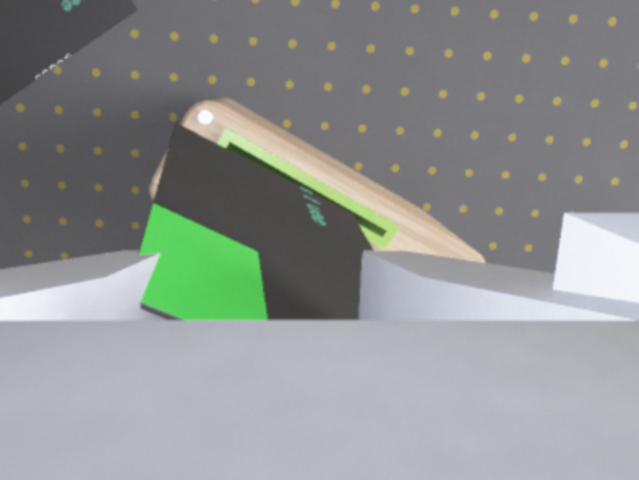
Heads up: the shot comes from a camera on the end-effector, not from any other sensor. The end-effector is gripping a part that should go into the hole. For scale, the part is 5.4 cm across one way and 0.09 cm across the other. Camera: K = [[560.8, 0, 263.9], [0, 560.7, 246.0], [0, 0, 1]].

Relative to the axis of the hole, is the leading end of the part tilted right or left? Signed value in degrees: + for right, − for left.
-4

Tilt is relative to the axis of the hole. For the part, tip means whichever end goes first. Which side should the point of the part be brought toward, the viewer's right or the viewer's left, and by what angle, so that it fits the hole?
The viewer's right, 4°

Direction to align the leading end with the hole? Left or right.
right

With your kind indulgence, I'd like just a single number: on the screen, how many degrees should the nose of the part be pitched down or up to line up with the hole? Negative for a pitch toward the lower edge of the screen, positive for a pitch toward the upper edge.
-10°

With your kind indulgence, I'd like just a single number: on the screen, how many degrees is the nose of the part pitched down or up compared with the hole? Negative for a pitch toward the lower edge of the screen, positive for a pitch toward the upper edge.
+10°

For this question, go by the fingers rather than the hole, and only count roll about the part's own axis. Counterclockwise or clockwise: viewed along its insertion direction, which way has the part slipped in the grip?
It has slipped clockwise in the grip.

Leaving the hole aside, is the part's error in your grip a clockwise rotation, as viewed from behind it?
Yes

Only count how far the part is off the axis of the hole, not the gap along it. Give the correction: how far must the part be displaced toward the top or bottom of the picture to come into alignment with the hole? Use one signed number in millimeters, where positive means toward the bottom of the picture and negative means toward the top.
+8.7 mm

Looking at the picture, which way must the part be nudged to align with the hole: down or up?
Down

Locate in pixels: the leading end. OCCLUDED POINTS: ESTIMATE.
(267, 171)

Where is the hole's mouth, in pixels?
(307, 190)

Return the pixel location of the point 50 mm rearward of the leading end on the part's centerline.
(290, 255)

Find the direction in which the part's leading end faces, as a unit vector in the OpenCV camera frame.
[-0.08, -0.43, 0.90]

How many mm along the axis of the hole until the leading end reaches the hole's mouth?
Hard to tell when looking along the axis: about 5 to 23 mm. A side view would settle it.

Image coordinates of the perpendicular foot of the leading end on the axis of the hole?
(313, 203)

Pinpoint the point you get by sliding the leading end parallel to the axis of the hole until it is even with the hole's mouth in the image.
(267, 161)

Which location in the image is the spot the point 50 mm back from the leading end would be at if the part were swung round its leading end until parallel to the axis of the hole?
(269, 211)
